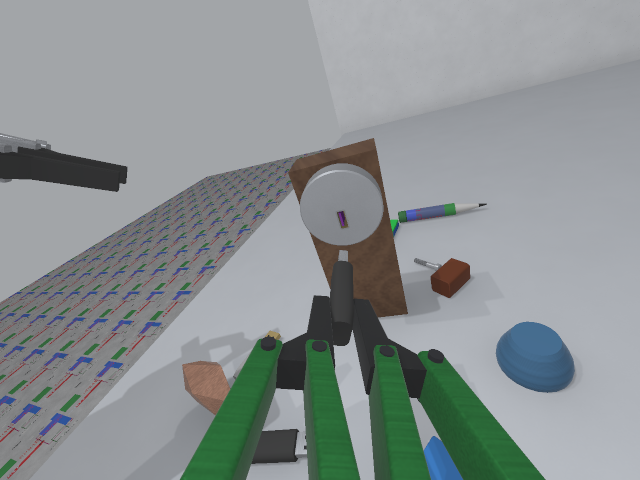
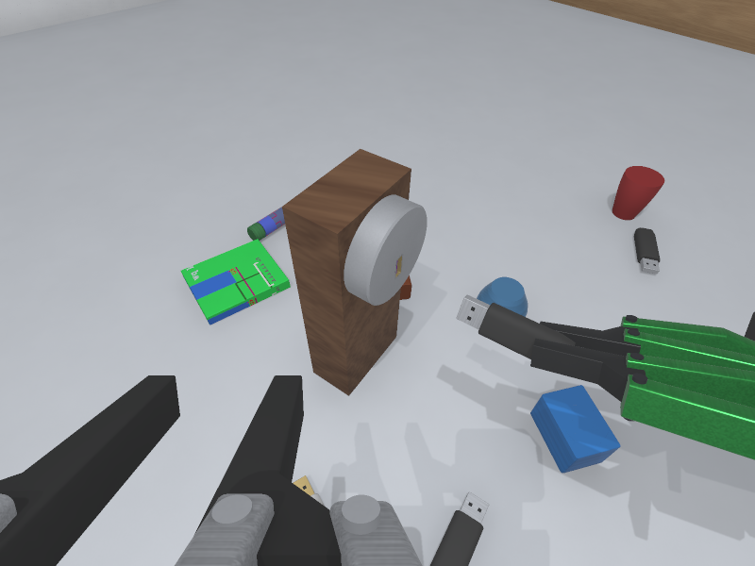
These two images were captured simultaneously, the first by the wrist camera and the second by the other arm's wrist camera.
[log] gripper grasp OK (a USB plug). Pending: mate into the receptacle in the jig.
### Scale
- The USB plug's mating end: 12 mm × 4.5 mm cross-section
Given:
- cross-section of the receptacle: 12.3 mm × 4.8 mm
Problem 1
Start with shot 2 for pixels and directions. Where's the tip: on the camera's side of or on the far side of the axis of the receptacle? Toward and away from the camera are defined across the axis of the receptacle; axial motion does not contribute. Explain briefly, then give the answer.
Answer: Shot 2: tip at (461, 306), receptacle at (398, 266)
Shot 1: tip at (342, 259), receptacle at (342, 219)
Let g be the gap along the axis, d the offset away from shot 2's camera, and s the offset downward in shot 2
s ≈ 3.6 mm
In shot 2 it looks 34.6 mm out along the axis: 0.94 g + 0.34 d = 34.6
In shot 1 it looks 1.9 mm across the axis (right is positive): 0.86 d - 0.51 s = 1.9
Solving: g = 35.2 mm, d = 4.3 mm
Final answer: far side
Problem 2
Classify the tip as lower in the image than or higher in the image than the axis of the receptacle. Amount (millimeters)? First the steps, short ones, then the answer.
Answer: Tip at (461, 306), receptacle at (398, 266)
Gap along the axis ≈ 35.2 mm
Pushed straight in, it lands at (398, 274)
Its miss has a component of 7.3 px down in the image
Scale that way ≈ 2.02 px/mm
Offset = 7.3 / 2.02 = 3.6 mm
Final answer: lower, 3.6 mm
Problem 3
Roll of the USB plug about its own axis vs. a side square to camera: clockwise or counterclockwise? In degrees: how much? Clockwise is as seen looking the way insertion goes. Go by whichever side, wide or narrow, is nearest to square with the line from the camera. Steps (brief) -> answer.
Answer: Across its tip, its midline runs from (457, 316) to (465, 295)
Square to the camera, that would run from (455, 318) to (467, 295)
So it's rolled about 28° counterclockwise
Final answer: counterclockwise, 28°
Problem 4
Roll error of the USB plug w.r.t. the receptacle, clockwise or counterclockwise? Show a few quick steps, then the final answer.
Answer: Across its tip, its midline runs from (457, 316) to (465, 295)
Matched to the receptacle, that would run from (459, 314) to (463, 298)
So it's rolled about 22° clockwise
Final answer: clockwise
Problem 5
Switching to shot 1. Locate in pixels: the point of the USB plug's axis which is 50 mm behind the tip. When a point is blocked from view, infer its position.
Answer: (340, 334)
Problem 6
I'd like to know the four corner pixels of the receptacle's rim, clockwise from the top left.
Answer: (336, 212), (344, 210), (348, 227), (341, 228)
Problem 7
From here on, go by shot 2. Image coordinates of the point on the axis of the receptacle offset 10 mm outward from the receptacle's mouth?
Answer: (416, 275)
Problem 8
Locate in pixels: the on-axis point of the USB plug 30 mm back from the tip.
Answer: (522, 335)
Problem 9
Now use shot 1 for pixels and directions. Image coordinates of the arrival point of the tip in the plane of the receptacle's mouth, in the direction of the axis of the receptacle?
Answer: (344, 227)
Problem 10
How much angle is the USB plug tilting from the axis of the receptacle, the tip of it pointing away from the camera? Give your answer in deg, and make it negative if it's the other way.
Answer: 1
